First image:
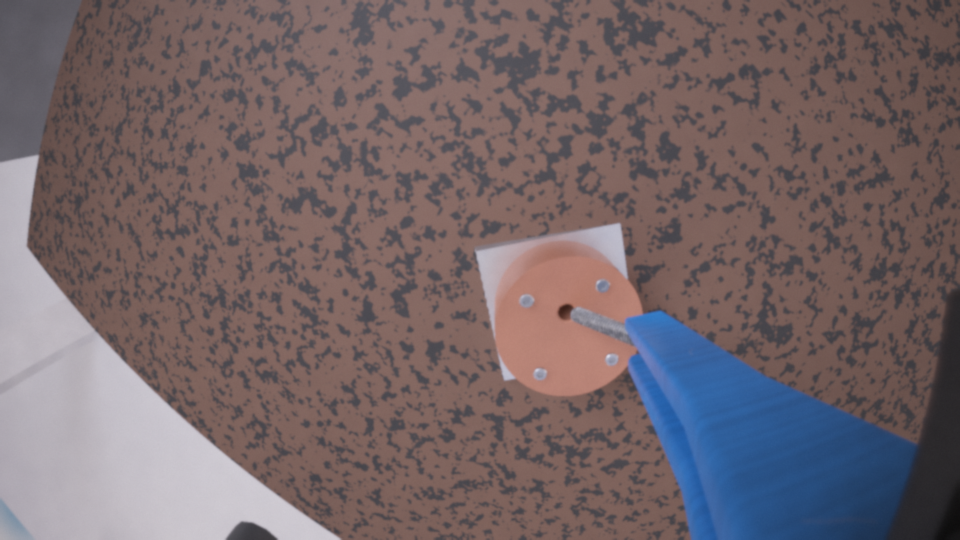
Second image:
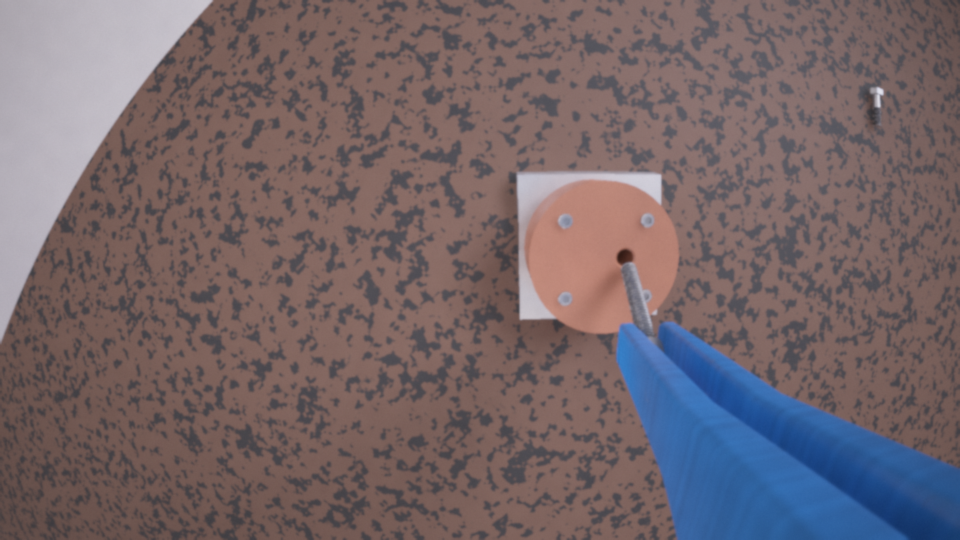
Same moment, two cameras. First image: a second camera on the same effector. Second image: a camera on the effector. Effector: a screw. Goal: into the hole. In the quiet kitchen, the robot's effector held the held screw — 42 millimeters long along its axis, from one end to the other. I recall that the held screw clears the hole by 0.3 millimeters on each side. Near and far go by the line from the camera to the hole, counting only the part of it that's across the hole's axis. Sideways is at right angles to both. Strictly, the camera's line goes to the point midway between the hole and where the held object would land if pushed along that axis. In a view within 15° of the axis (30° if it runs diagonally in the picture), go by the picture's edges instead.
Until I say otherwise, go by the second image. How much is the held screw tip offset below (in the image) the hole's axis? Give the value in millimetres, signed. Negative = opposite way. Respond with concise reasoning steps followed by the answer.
Tip at [628, 268], hole at [625, 258]
Gap along the axis ≈ 3.5 mm
Pushed straight in, it lands at [625, 266]
Its miss has a component of 8.1 px down in the image
Scale that way ≈ 2.66 px/mm
Offset = 8.1 / 2.66 = 3.0 mm
So: 3.0
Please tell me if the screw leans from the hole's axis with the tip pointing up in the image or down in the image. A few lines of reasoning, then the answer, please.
Tip at [628, 268]
30 mm back along its center line: [643, 330]
If it were straight, that would be at [654, 287]
The difference has a component of 45.9 px down in the image
At about 3.09 px/mm, that's 45.9 / 3.09 = 14.9 mm
Its tail end leans asin(14.9 / 30) = 30° that way, so its tip points up in the image
So: Up
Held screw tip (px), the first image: [576, 314]
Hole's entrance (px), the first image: [567, 313]
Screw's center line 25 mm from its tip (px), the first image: [623, 332]
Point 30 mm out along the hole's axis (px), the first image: [580, 346]
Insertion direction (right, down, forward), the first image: [0.03, -0.27, 0.96]
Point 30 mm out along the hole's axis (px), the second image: [650, 275]
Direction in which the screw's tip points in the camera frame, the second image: [0.05, -0.66, 0.75]
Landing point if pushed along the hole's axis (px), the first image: [574, 310]
